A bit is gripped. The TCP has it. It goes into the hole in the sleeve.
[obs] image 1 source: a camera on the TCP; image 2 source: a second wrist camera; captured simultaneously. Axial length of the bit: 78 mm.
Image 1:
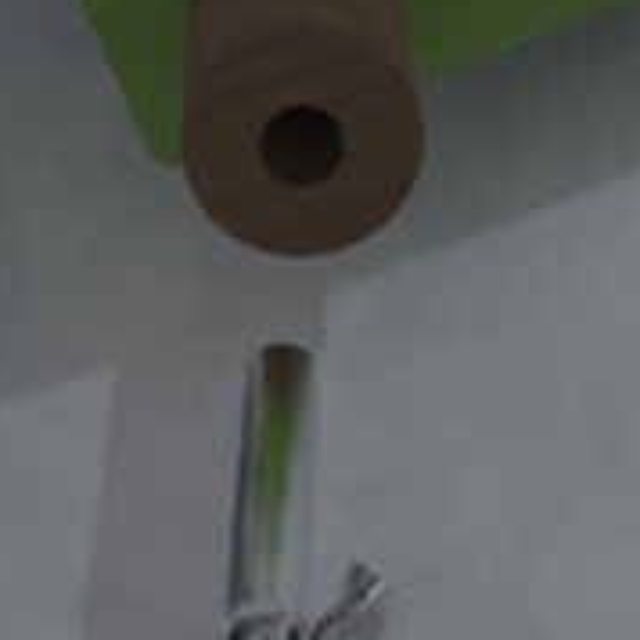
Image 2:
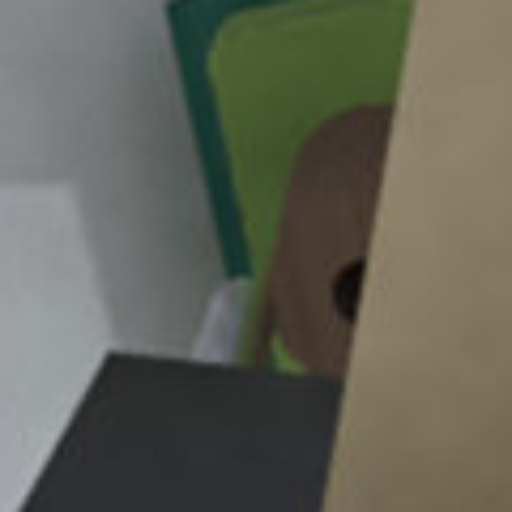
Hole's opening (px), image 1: (302, 146)
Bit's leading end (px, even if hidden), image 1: (283, 373)
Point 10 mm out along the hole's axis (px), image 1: (305, 202)
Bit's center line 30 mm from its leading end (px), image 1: (267, 598)
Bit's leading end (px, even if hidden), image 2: (244, 309)
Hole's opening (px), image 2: (368, 293)
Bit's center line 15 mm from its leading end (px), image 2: (233, 352)
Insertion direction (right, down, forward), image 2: [0.16, -0.34, 0.93]
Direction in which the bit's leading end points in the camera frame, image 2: [0.15, -0.29, 0.94]
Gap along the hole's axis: 17.1 mm
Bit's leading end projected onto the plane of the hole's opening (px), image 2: (257, 258)
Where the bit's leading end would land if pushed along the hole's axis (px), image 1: (280, 269)
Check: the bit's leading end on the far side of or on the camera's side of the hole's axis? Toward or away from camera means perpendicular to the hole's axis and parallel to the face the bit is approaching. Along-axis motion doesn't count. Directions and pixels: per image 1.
Far side
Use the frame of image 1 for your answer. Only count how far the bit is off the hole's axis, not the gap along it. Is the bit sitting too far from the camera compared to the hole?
Yes
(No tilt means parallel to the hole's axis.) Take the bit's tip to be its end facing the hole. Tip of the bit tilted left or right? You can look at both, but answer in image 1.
Right
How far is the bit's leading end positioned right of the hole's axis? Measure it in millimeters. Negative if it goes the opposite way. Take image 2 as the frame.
-11.3
